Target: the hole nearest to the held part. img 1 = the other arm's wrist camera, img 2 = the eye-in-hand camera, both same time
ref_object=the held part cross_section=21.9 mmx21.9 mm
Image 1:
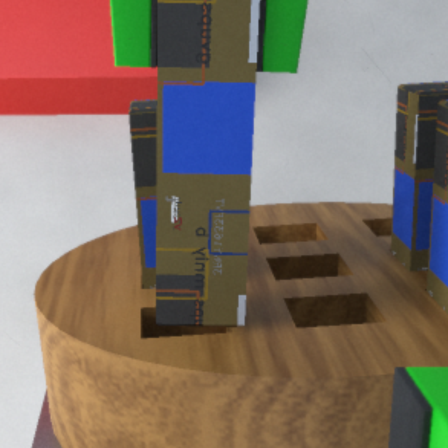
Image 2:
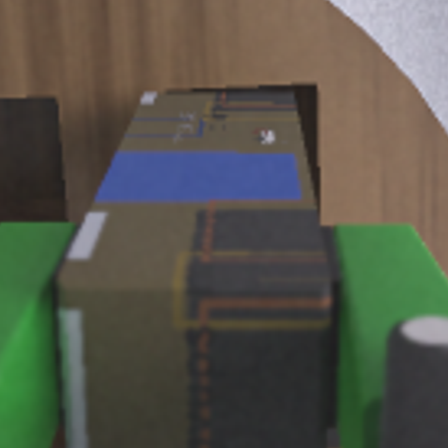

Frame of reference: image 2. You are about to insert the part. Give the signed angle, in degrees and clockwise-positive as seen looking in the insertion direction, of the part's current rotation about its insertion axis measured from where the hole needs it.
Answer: +2°

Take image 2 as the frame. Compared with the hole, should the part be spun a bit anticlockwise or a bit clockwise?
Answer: anticlockwise

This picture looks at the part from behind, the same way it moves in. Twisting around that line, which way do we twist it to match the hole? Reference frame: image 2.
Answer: Counterclockwise.

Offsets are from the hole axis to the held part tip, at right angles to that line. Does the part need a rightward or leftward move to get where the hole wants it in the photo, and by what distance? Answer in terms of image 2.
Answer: Rightward, 4 mm

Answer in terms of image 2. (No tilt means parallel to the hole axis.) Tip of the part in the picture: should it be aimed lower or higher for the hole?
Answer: lower

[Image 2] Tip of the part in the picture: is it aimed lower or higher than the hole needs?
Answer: higher

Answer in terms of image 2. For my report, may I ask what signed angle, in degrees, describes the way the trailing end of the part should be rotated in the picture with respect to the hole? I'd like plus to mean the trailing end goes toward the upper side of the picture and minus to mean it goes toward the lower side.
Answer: +2°

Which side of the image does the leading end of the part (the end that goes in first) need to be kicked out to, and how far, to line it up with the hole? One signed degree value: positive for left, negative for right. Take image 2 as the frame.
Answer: 4°

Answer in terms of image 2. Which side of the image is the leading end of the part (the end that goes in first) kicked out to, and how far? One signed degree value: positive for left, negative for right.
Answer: -4°

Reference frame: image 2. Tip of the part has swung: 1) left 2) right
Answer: 2
